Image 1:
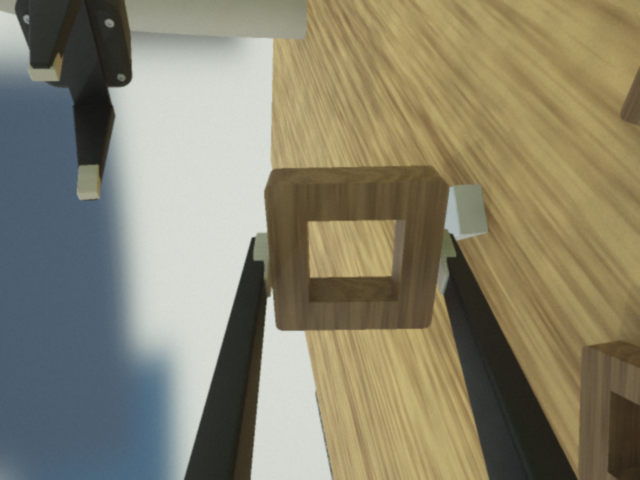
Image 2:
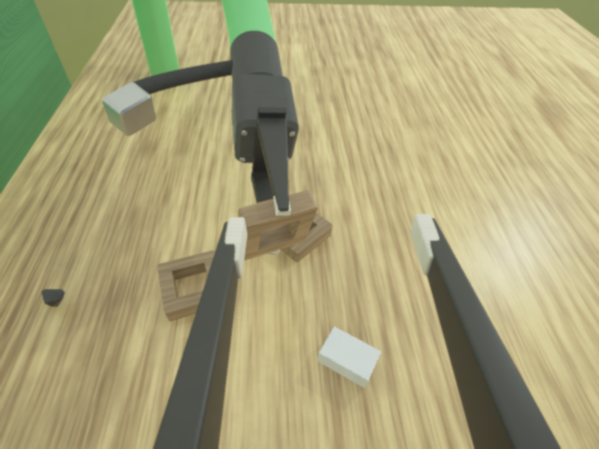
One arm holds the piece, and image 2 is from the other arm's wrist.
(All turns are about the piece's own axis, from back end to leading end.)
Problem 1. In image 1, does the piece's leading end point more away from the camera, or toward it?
Away
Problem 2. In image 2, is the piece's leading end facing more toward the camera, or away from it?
Toward
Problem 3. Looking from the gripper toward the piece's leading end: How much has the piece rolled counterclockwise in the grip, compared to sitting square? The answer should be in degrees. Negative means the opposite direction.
0
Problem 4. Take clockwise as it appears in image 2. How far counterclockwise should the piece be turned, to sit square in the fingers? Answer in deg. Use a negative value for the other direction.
0
